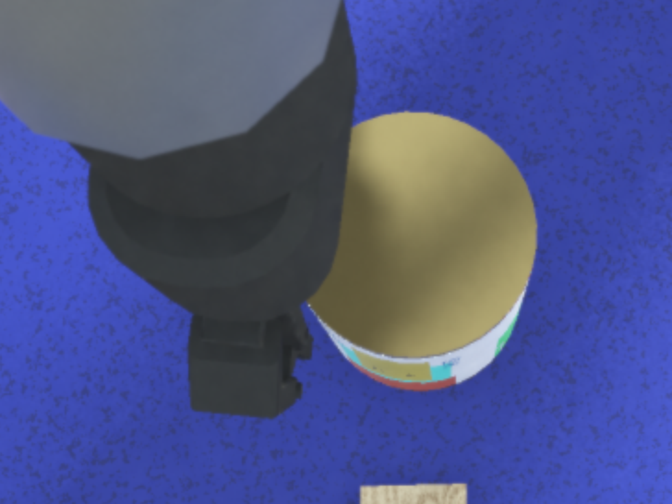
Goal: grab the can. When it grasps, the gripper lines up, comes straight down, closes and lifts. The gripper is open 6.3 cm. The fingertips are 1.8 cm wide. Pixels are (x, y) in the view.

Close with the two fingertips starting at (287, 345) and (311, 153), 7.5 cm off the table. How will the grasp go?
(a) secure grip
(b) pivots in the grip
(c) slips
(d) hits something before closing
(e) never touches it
c
